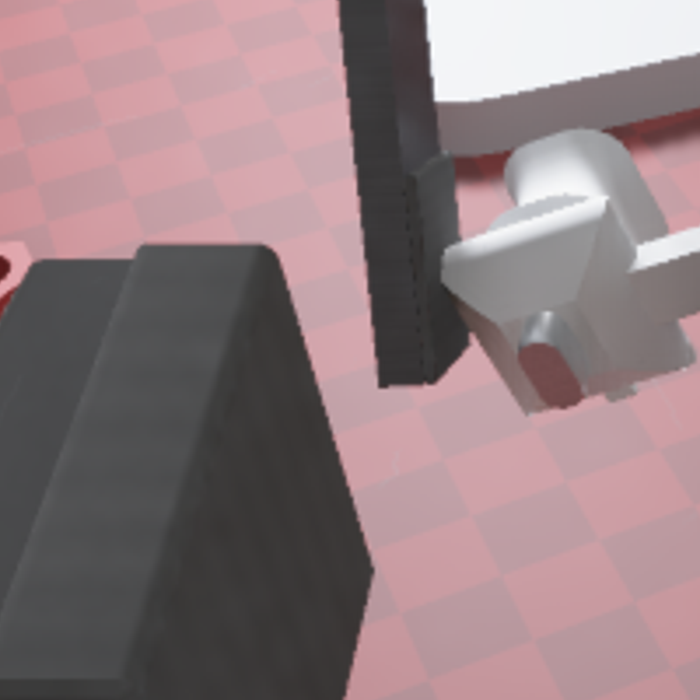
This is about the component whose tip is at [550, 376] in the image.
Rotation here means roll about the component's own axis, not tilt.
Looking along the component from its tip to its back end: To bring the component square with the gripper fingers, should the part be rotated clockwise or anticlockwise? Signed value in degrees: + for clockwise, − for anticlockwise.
17
